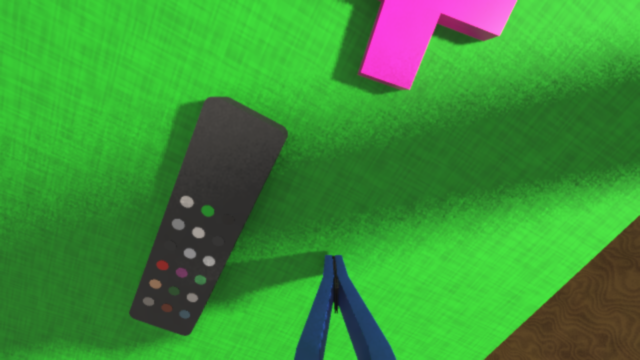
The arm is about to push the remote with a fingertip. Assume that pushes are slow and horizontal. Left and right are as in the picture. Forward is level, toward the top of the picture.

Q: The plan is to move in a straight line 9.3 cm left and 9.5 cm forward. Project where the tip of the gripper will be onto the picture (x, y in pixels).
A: (164, 121)

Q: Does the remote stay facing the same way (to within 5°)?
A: No
